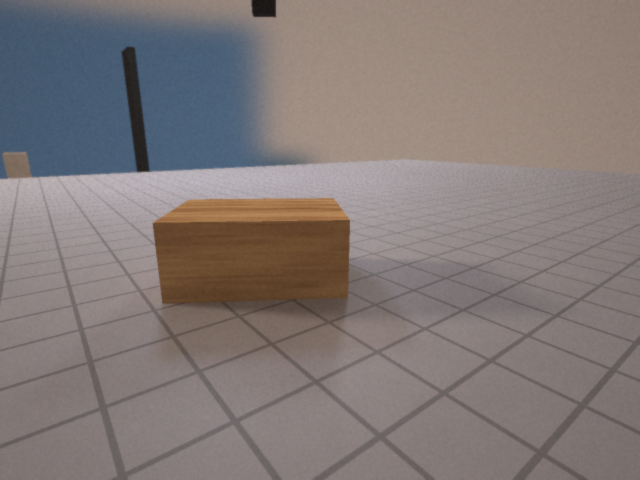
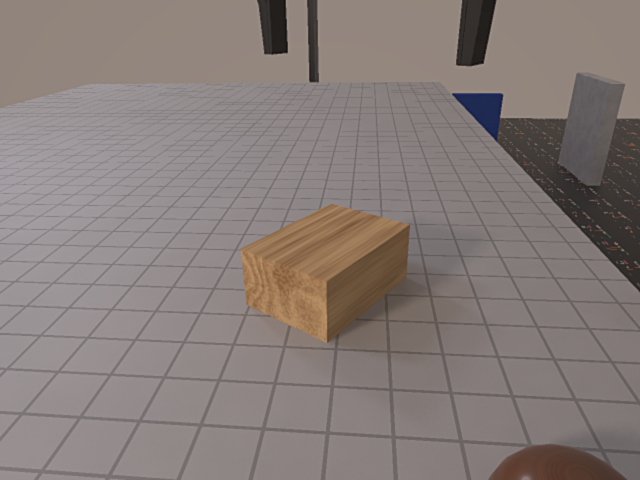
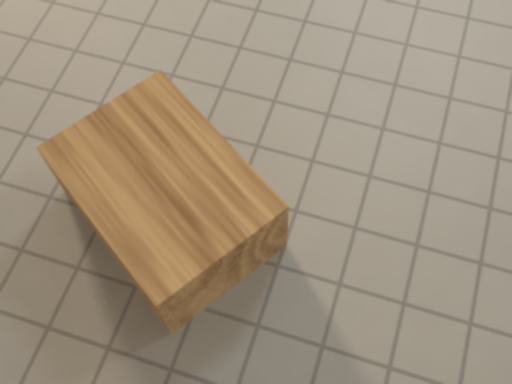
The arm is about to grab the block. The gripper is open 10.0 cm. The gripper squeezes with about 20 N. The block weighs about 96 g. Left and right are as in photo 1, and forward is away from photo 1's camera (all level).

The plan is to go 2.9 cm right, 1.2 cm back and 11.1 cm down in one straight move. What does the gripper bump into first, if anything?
The block
